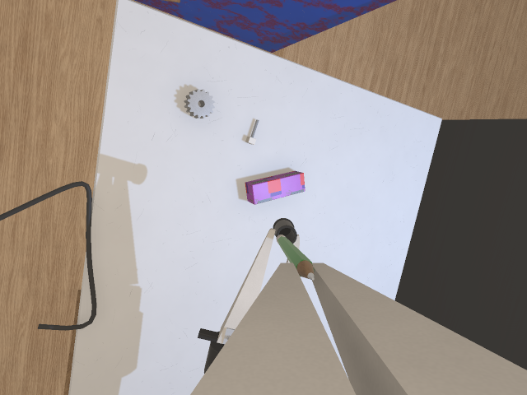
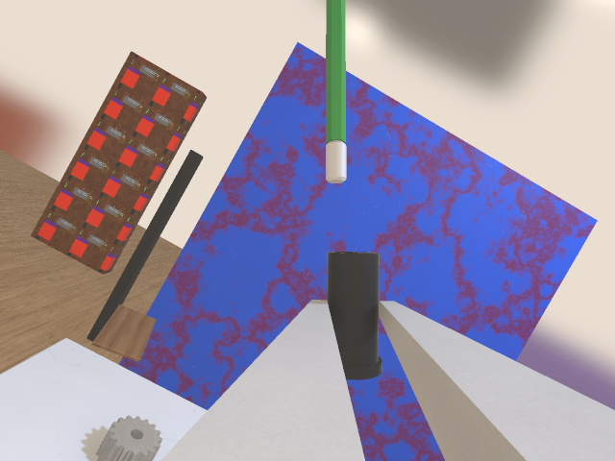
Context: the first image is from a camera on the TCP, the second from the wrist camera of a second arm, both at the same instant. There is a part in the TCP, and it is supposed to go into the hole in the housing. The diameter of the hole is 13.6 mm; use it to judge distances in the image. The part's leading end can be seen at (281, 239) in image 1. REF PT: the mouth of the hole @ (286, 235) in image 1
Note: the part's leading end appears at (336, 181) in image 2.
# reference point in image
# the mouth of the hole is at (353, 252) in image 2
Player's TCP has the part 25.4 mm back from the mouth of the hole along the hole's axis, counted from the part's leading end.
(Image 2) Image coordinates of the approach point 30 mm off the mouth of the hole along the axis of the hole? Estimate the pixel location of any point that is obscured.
(354, 169)
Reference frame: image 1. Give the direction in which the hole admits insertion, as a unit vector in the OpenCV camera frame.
[0.00, -0.05, 1.00]
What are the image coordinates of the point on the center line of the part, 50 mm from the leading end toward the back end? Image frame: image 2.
(335, 53)
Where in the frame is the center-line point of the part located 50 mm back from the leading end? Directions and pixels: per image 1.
(286, 246)
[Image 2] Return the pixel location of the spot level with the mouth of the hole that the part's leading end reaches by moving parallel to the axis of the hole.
(334, 252)
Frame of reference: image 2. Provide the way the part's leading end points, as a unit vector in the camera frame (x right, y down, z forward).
[-0.01, 0.99, -0.13]
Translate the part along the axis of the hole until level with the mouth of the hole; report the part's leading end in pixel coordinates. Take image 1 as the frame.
(279, 233)
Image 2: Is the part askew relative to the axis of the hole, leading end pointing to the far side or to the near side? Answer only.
Near side
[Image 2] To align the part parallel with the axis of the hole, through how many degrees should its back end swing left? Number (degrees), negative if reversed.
-1
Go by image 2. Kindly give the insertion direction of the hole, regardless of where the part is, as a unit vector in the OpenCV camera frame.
[-0.02, 1.00, -0.03]
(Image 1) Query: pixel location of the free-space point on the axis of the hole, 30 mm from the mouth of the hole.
(289, 242)
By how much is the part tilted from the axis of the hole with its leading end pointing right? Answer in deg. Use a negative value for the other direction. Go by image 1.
-1
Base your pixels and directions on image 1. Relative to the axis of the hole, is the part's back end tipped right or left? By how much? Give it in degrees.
Right, 1°
